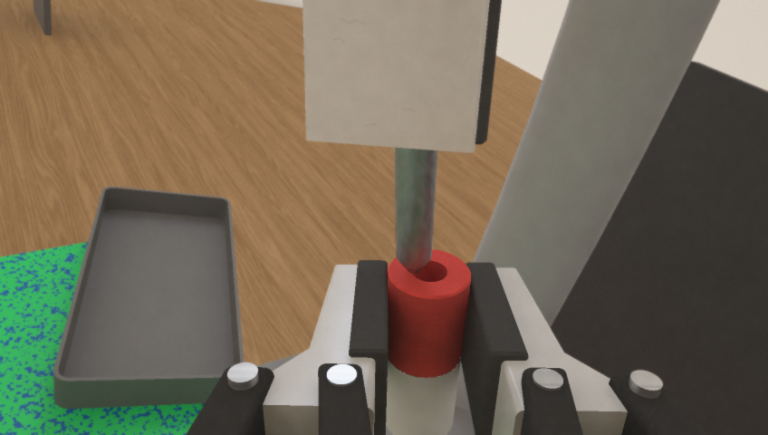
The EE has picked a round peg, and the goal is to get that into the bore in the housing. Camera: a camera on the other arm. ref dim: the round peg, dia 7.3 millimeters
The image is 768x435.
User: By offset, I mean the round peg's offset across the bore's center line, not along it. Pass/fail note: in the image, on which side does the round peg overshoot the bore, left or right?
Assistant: Left
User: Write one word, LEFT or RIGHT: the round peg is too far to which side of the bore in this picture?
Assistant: LEFT
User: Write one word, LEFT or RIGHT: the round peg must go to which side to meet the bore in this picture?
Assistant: RIGHT
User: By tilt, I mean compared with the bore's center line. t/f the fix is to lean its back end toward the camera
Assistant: false
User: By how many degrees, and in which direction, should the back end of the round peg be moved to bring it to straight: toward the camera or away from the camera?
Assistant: 14°, away from the camera
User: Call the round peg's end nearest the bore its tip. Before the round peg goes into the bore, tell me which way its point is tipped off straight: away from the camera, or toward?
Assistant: Away
